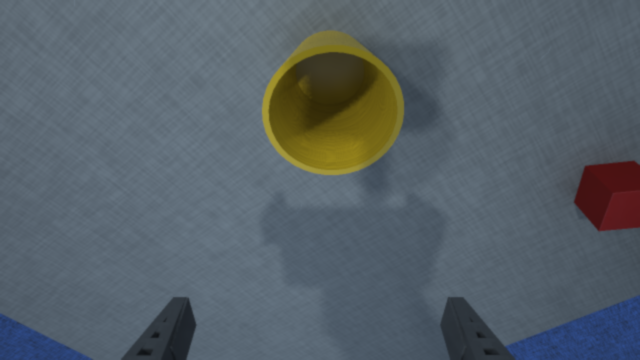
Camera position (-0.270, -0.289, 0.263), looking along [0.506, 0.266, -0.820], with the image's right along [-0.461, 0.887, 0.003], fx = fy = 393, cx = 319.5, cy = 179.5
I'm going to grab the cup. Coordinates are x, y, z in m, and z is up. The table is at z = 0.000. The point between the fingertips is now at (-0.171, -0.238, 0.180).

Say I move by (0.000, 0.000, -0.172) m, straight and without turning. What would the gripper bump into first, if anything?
The cup

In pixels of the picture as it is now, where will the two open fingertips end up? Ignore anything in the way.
(258, 101) and (379, 101)
